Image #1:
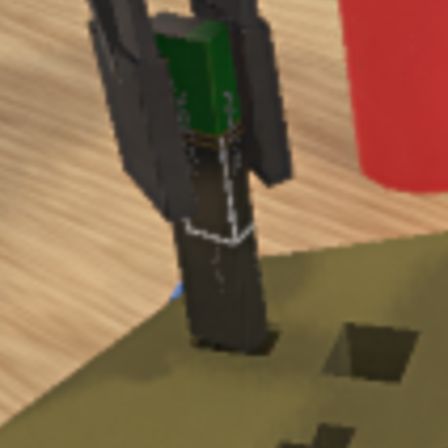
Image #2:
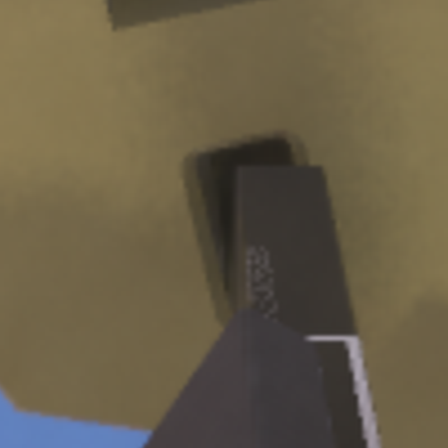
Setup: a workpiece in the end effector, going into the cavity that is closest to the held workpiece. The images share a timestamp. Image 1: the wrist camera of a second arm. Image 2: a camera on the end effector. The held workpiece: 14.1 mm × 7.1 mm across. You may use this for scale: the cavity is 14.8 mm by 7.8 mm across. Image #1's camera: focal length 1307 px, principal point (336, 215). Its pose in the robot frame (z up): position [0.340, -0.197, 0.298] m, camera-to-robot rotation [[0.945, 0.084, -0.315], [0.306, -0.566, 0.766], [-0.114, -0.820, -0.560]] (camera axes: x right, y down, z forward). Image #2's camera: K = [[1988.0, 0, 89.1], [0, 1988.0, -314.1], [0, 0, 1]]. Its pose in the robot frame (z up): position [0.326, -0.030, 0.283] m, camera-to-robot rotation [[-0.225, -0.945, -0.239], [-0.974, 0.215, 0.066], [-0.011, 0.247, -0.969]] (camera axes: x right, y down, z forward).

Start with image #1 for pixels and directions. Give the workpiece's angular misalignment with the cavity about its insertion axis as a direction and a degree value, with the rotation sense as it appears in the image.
clockwise 12 deg
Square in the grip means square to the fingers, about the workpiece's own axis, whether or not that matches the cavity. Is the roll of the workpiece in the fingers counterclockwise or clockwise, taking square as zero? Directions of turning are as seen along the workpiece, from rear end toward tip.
Counterclockwise
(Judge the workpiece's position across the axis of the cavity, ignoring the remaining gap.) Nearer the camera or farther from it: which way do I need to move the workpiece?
Farther from it.
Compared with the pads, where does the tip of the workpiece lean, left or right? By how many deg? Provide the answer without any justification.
2° left
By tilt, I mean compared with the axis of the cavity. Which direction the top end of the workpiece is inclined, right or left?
It is inclined to the right.
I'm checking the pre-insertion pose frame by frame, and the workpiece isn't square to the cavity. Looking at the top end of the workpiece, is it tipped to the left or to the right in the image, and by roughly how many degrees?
To the right, about 3°
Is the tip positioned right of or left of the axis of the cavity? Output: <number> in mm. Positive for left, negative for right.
1.2
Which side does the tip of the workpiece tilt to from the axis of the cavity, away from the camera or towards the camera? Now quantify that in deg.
1° away
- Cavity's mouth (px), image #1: (236, 335)
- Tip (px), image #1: (229, 333)
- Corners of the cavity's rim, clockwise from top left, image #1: (208, 318), (278, 327), (264, 353), (193, 344)
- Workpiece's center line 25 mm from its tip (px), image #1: (213, 227)
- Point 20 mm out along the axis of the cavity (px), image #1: (218, 252)
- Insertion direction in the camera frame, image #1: [0.11, 0.82, 0.56]
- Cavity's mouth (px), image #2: (260, 233)
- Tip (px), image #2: (279, 247)
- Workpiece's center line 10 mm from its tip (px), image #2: (288, 311)
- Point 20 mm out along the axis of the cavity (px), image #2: (280, 379)
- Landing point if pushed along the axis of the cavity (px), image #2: (277, 236)
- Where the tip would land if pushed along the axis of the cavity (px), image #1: (230, 339)
